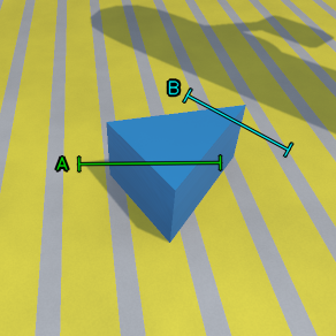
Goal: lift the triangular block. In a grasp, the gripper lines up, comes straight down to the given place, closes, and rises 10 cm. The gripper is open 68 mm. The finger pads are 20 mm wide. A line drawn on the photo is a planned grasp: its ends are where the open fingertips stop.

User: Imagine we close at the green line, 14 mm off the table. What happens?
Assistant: A finger hits the triangular block on the way in.
